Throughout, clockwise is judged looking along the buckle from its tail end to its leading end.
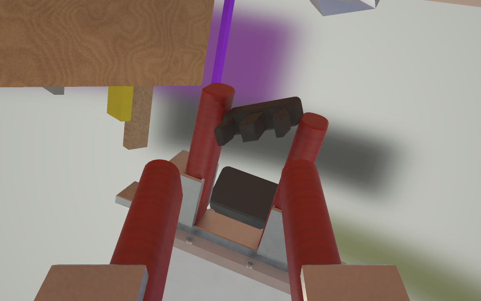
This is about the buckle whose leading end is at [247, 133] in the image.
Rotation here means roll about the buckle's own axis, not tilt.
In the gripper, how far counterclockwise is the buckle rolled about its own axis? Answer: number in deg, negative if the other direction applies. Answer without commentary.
-28
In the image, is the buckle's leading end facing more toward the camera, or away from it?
toward
